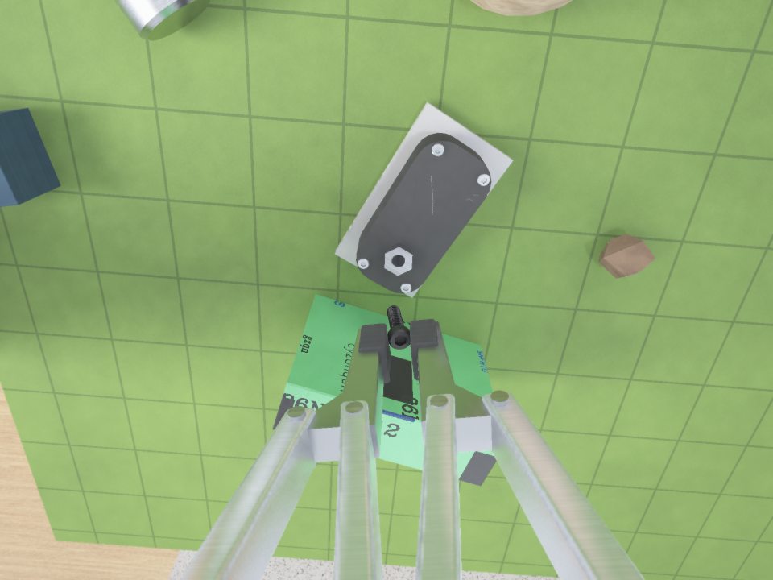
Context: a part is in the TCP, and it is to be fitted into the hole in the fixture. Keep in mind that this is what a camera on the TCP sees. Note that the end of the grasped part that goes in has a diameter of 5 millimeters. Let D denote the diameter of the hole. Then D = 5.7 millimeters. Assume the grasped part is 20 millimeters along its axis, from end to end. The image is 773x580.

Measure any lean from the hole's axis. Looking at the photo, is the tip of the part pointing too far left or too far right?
It's pointing too far left.
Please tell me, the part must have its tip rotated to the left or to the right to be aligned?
To the right.
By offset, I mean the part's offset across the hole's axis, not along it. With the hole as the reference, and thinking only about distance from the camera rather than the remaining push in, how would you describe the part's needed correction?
Closer to the camera
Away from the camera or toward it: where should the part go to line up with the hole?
Toward it
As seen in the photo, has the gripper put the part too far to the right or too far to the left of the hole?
It has put it too far to the left.
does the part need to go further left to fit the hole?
no
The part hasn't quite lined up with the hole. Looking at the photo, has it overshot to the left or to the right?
It has overshot to the left.
